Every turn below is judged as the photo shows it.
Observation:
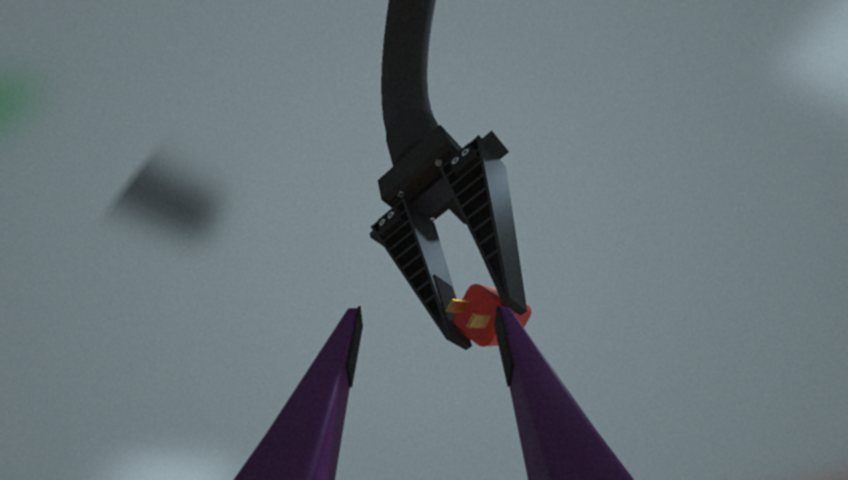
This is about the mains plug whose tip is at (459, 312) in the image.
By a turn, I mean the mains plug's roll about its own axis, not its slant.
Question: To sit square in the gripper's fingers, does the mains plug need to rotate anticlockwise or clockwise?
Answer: clockwise
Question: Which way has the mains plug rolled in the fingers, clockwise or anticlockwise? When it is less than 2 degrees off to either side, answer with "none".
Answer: anticlockwise
